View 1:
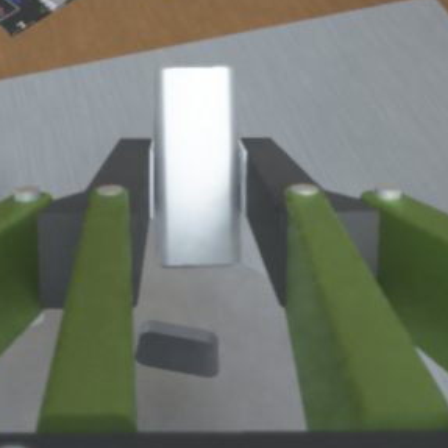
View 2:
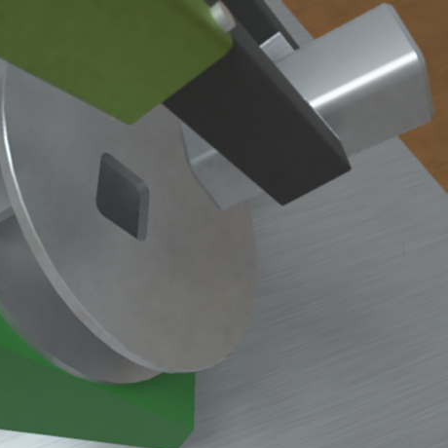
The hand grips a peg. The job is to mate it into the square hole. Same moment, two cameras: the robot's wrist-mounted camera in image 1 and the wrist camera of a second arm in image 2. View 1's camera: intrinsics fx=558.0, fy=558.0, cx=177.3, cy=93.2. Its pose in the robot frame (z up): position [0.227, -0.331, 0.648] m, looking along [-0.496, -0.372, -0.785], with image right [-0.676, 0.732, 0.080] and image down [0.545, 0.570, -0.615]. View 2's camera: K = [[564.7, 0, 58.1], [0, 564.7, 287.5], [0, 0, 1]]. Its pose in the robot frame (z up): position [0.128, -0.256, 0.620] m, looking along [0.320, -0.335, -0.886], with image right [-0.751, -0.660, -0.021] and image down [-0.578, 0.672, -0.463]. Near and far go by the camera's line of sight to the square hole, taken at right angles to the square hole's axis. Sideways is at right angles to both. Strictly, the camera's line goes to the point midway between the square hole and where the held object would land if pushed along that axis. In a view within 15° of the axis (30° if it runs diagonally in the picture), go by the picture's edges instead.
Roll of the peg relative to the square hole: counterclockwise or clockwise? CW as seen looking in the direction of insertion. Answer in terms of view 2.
counterclockwise
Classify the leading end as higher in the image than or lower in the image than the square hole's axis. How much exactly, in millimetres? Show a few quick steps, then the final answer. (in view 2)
Leading end at [197, 163], square hole at [124, 197]
Gap along the axis ≈ 27.8 mm
Pushed straight in, it lands at [124, 199]
Its miss has a component of 2.3 px down in the image
Scale that way ≈ 3.16 px/mm
Offset = 2.3 / 3.16 = 0.7 mm
Answer: lower, 0.7 mm
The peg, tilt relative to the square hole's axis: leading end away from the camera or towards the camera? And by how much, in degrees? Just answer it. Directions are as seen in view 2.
towards, 16°
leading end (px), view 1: [197, 258]
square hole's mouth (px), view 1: [178, 346]
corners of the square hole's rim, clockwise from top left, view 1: [143, 318], [217, 331], [219, 380], [133, 363]
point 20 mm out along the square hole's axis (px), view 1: [189, 283]
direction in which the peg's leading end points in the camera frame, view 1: [0.02, 1.00, -0.07]
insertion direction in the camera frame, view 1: [-0.16, 0.98, 0.13]
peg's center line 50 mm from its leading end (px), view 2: [389, 71]
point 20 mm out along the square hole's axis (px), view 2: [175, 171]
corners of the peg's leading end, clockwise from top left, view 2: [175, 115], [205, 158], [219, 211], [188, 170]
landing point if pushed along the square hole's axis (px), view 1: [181, 347]
